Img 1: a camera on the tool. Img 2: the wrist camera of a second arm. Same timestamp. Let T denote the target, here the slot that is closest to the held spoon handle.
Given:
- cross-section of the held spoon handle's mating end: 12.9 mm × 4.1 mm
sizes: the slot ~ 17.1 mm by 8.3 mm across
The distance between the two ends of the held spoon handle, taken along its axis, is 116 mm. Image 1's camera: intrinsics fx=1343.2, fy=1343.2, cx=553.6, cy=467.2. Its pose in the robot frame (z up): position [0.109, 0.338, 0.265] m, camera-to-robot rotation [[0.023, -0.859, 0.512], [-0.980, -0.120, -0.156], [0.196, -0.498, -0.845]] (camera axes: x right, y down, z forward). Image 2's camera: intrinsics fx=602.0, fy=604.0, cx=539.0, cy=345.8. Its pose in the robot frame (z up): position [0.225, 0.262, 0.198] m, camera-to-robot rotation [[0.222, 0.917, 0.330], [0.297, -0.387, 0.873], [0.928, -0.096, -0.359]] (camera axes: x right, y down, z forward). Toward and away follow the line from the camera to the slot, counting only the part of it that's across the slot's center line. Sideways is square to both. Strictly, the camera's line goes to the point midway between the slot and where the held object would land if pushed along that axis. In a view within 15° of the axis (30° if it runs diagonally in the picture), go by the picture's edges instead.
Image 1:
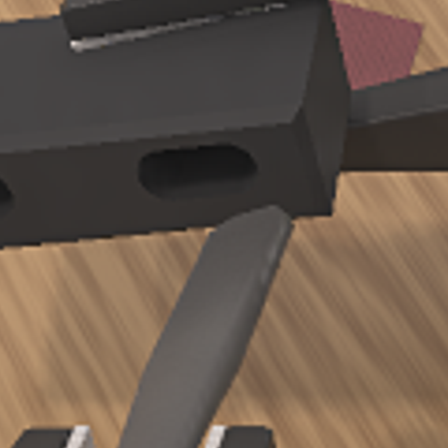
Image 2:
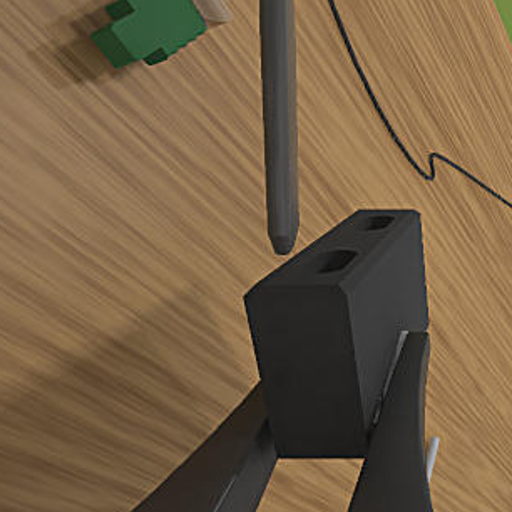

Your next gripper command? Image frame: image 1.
Swing the held spoon handle's tail end 6 degrees to the right and 5 degrees away from the viewer, pivoting on its leading end. Twist it 12 degrees clockwise, as seen from its tail end. Move the held spoon handle 9.3 mm to the left and 1.5 mm toward the viewer. Then slide it straight in.

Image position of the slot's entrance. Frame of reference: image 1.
x=197, y=172

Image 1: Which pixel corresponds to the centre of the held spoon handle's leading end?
x=257, y=218

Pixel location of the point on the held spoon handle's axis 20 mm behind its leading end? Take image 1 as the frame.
x=224, y=294

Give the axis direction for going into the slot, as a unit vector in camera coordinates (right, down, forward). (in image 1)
[-0.02, -0.72, 0.69]

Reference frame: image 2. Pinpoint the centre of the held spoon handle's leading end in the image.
x=284, y=250

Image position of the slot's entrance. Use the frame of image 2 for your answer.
x=330, y=261

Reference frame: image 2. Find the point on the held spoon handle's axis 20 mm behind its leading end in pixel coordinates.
x=281, y=138

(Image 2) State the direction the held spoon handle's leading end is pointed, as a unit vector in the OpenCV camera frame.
[-0.12, 0.93, 0.35]

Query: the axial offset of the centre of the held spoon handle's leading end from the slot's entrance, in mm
4.3

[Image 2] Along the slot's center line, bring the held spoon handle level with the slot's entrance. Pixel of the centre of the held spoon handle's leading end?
x=288, y=272

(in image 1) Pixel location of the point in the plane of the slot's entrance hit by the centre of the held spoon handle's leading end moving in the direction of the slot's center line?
x=261, y=200
